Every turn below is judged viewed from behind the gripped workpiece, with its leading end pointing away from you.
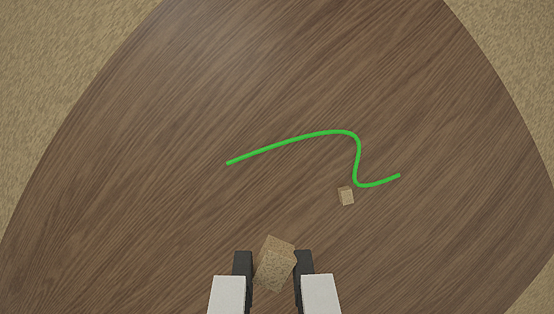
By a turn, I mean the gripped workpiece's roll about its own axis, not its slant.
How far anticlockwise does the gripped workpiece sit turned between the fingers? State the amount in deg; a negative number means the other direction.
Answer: -26
